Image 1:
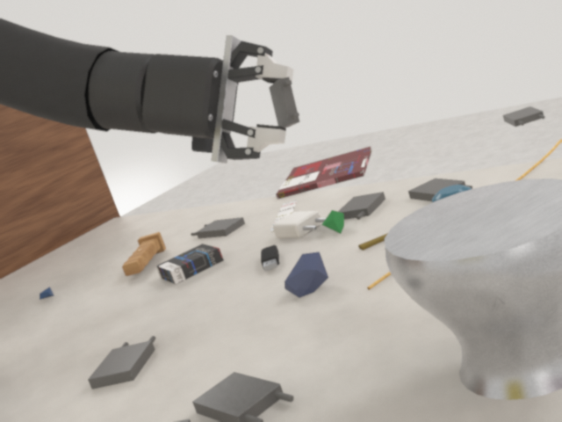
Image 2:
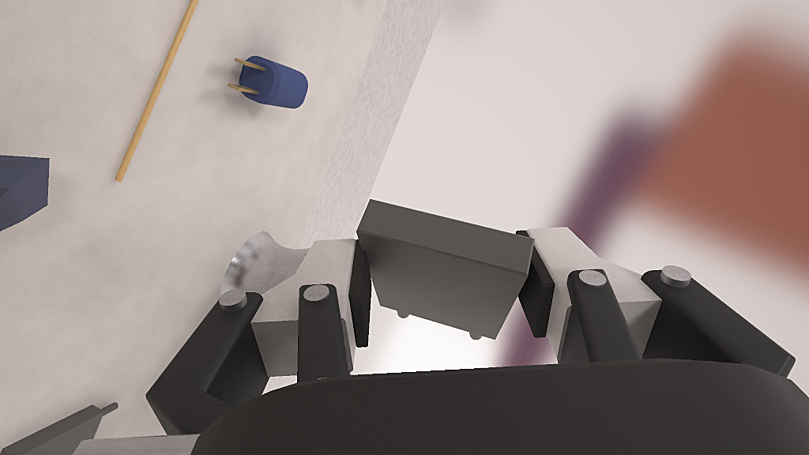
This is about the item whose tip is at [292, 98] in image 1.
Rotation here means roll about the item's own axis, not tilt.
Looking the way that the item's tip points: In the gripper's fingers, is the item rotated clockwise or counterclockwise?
Clockwise
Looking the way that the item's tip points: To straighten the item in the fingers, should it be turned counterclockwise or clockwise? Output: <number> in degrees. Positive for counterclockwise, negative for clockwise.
21
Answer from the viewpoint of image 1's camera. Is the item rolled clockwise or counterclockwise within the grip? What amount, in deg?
Counterclockwise, 21°
